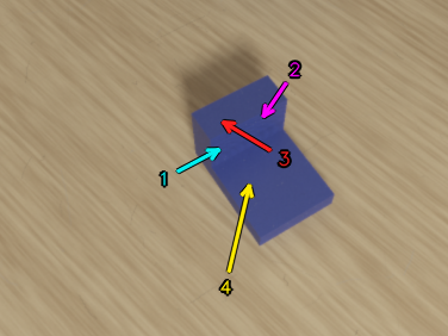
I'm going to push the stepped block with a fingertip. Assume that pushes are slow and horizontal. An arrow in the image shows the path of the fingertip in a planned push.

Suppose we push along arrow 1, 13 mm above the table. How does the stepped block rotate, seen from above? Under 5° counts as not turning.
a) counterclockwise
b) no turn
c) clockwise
c
